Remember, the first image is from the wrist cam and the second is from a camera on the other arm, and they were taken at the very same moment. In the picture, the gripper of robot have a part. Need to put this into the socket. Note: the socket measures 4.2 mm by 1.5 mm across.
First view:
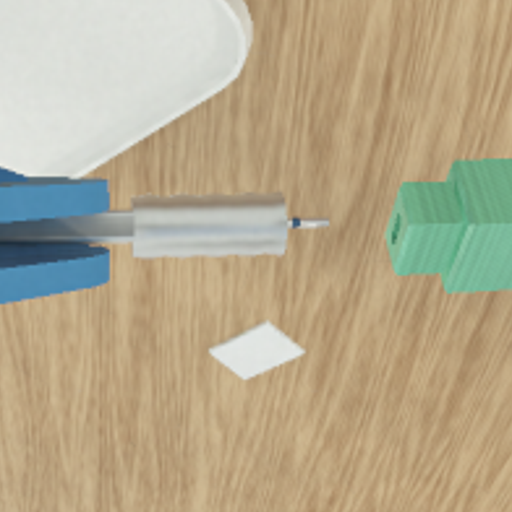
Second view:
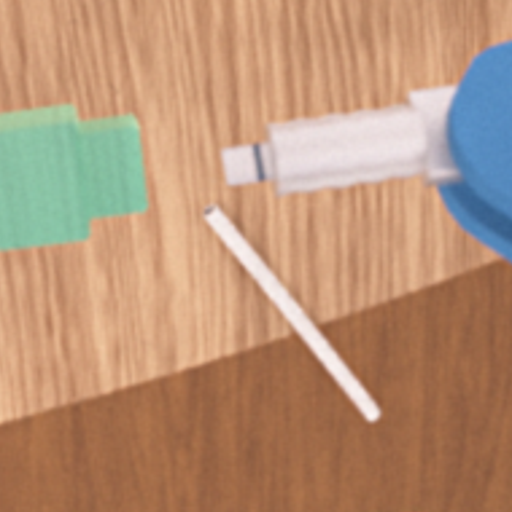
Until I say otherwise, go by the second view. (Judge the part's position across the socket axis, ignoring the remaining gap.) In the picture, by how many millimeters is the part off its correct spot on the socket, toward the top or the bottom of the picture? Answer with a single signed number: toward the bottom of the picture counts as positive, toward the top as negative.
+2 mm
